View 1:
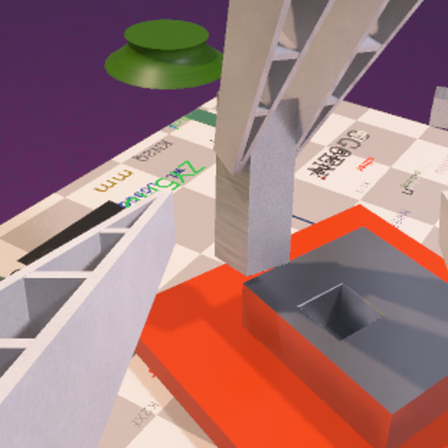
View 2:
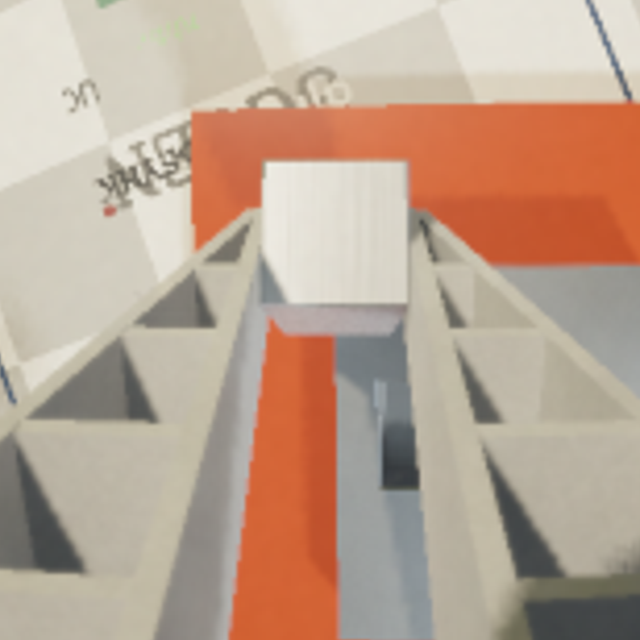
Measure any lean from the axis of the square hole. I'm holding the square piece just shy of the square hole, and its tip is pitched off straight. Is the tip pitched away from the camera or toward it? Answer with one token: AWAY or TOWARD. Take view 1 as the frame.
TOWARD
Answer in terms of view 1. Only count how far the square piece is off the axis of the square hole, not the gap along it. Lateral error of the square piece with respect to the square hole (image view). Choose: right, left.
Left
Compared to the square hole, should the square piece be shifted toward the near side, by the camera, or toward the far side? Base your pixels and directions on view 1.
Toward the near side, 11.1 mm.
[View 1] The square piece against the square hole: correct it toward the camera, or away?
toward the camera
